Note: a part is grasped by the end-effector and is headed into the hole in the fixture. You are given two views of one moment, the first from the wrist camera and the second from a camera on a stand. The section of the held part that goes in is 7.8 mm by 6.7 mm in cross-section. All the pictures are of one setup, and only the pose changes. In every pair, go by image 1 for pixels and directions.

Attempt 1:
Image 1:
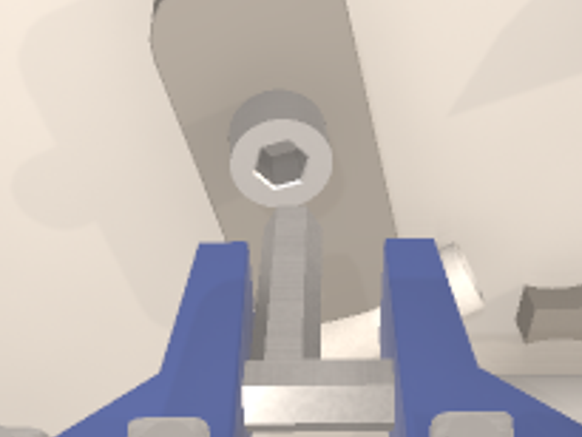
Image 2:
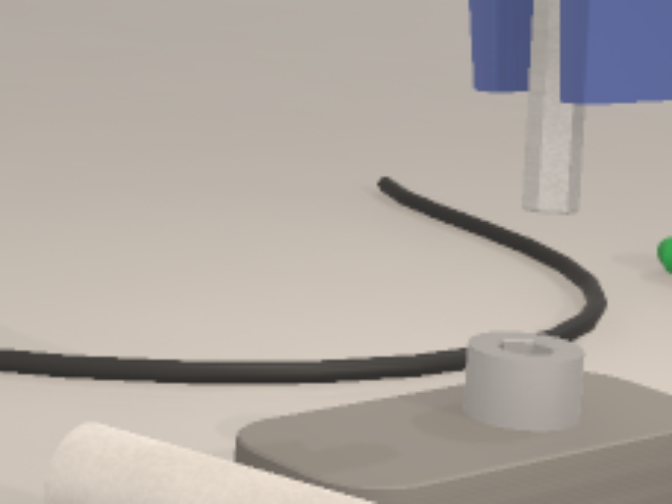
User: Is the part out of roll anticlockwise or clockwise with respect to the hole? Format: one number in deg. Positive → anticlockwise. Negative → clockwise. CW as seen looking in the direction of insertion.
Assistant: -13

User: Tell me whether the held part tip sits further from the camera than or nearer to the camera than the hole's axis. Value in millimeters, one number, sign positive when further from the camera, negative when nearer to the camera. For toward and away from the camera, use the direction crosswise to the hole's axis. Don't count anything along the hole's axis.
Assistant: -2

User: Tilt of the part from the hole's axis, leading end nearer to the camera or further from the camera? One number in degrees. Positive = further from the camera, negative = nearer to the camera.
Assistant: 3

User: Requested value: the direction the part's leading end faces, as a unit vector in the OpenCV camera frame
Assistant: [0.01, -0.62, 0.79]

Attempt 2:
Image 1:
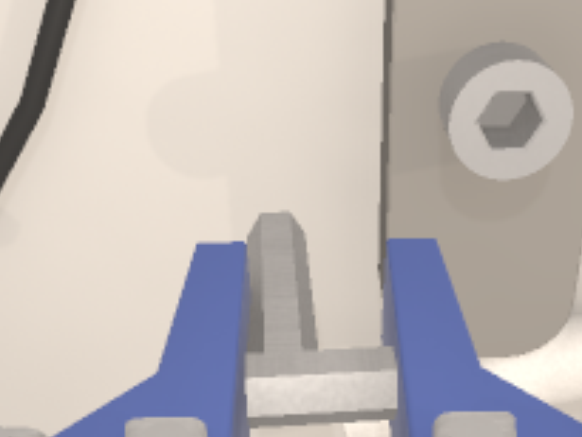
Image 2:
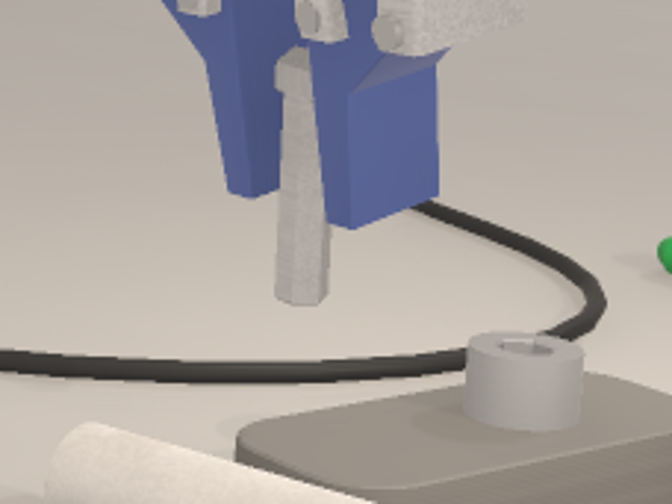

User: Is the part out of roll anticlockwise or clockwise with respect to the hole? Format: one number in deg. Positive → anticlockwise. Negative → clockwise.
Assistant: 0

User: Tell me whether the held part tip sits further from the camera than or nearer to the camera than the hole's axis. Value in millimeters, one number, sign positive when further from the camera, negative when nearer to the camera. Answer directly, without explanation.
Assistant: 7

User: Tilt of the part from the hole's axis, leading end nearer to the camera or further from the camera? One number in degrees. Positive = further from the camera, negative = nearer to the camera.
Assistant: -5

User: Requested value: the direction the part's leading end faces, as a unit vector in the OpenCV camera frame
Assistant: [-0.07, -0.56, 0.82]

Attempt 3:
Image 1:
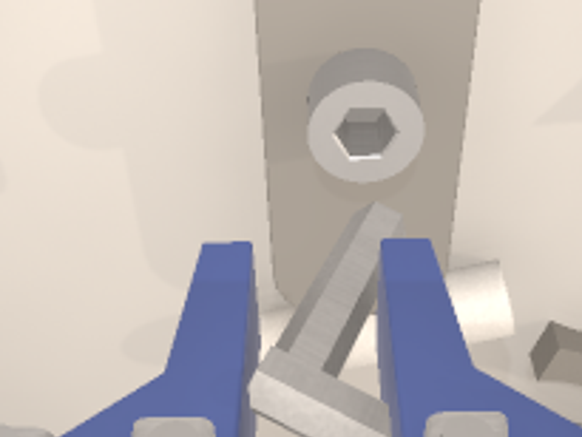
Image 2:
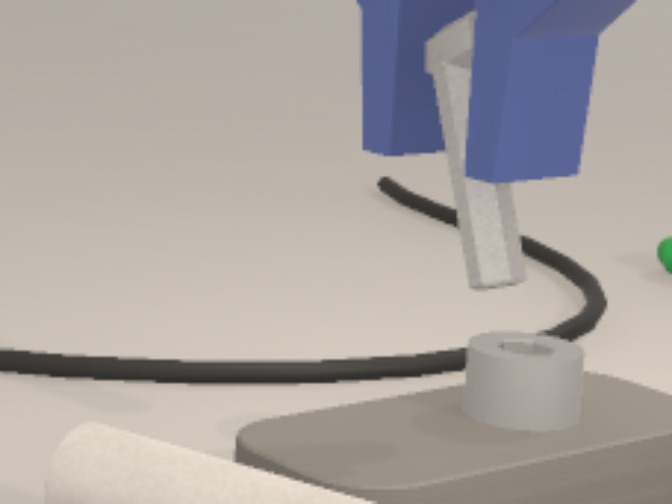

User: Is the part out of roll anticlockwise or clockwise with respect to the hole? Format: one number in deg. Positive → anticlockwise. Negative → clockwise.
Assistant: -18

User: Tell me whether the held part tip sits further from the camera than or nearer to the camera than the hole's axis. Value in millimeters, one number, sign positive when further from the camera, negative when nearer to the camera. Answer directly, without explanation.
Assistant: 8

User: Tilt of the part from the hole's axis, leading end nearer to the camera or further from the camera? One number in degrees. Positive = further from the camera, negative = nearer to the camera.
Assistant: 5

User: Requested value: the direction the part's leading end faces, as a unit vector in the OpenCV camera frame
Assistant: [0.36, -0.61, 0.70]

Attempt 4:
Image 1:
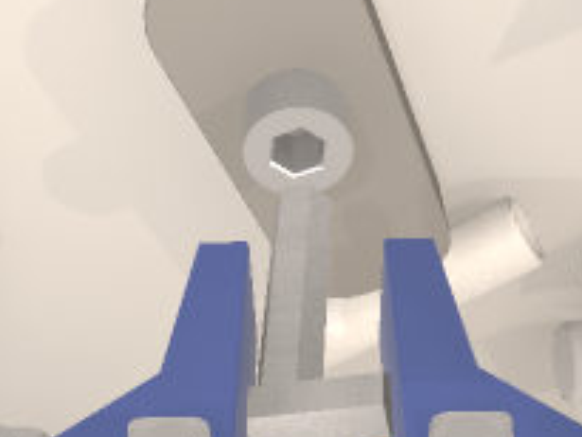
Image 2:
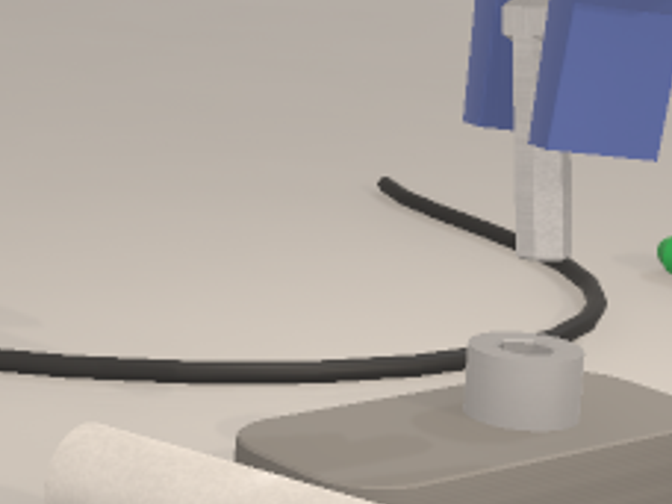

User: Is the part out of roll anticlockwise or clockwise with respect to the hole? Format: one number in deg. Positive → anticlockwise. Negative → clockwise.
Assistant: -6

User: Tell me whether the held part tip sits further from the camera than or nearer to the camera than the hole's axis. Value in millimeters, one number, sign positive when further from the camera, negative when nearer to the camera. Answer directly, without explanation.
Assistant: -2

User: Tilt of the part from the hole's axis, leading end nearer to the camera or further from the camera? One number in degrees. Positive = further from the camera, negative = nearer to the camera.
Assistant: -3

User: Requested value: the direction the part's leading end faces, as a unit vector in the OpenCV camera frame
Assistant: [0.05, -0.78, 0.63]
